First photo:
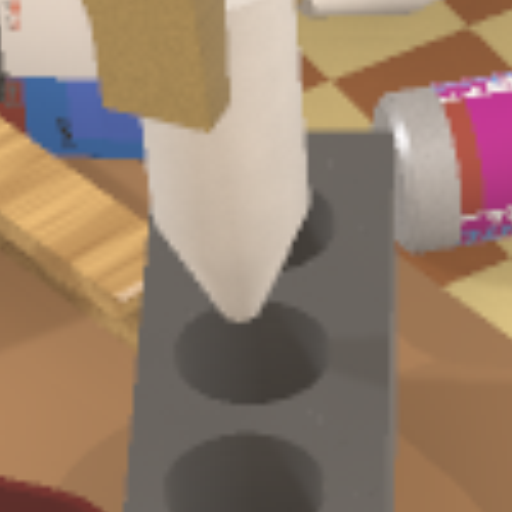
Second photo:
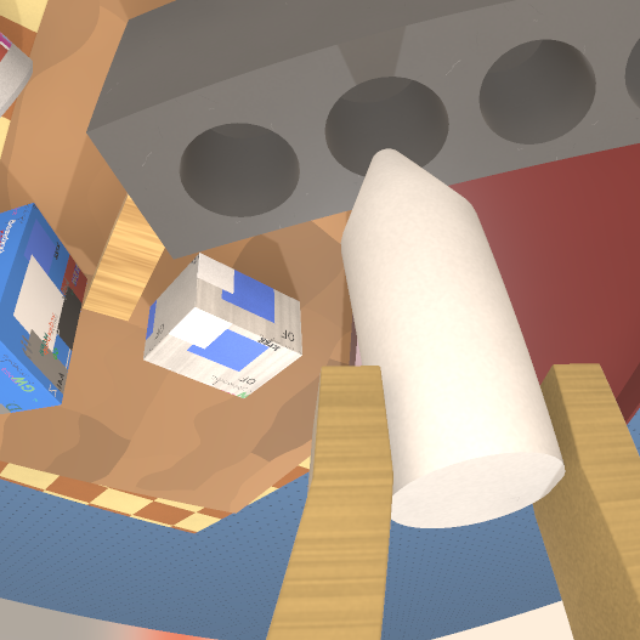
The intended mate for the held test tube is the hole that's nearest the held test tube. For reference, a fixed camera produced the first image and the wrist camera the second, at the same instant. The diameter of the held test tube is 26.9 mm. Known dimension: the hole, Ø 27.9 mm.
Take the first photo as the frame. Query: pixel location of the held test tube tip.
x=240, y=308
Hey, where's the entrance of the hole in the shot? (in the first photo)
x=252, y=351
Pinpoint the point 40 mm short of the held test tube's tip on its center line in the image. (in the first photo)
x=223, y=131
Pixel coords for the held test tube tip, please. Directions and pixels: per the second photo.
x=386, y=161
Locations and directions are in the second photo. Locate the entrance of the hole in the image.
x=387, y=130
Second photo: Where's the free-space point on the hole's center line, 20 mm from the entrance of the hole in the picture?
x=401, y=186
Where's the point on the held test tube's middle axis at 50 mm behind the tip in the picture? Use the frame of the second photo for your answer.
x=442, y=351
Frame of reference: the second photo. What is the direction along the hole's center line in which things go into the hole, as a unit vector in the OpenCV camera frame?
[-0.01, -0.80, 0.59]
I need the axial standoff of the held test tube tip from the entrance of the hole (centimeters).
0.8 cm
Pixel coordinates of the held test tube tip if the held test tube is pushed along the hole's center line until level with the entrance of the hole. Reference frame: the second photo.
x=381, y=138
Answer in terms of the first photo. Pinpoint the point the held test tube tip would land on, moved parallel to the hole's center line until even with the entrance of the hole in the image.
x=242, y=344
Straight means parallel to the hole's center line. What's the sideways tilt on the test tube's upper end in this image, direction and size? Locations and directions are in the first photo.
Left, 2°
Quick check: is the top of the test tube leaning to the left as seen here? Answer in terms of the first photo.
Yes.
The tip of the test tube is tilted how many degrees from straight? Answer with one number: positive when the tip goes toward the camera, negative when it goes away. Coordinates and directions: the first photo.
-3°
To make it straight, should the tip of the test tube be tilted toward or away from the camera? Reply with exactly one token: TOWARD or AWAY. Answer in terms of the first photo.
TOWARD
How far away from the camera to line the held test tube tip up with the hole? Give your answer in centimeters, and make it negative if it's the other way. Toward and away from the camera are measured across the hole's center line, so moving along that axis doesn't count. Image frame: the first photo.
-0.2
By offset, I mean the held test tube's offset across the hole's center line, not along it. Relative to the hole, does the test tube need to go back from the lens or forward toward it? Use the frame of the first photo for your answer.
Forward toward the lens, 2 mm.
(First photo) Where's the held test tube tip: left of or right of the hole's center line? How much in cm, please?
left, 0.2 cm
